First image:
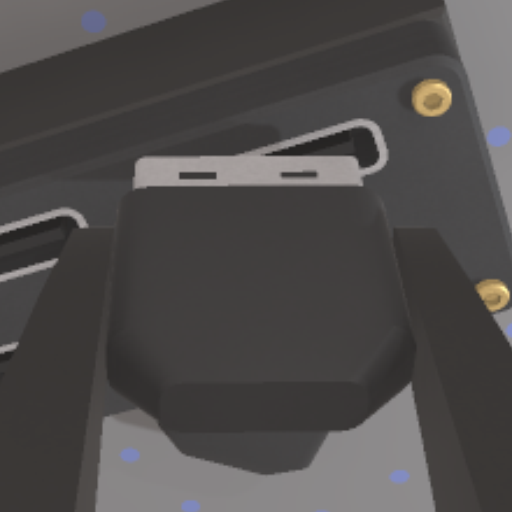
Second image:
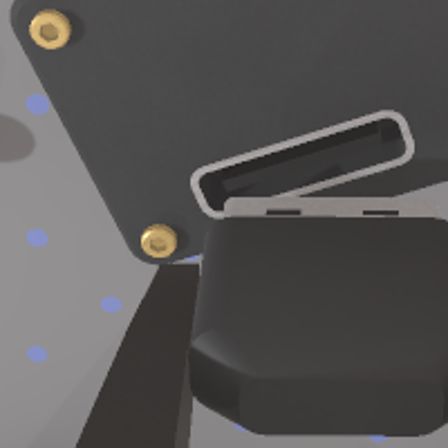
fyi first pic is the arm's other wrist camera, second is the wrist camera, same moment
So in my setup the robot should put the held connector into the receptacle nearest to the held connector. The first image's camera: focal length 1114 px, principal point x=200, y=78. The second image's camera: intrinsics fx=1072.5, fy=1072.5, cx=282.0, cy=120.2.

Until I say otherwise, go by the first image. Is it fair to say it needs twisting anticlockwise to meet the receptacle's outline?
Yes
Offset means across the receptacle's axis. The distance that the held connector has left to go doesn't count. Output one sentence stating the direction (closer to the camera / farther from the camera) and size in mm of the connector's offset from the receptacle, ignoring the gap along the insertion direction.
The connector is 4.7 mm closer to the camera.
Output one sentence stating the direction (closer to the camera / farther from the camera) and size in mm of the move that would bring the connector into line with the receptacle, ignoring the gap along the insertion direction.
Move it 4.7 mm farther from the camera.
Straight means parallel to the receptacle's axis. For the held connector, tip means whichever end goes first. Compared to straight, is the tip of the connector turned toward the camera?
Yes
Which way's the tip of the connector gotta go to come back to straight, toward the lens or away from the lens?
Away
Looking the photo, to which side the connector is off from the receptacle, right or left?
Left
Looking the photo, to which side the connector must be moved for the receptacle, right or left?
Right
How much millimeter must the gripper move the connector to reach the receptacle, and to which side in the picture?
3.6 mm to the right
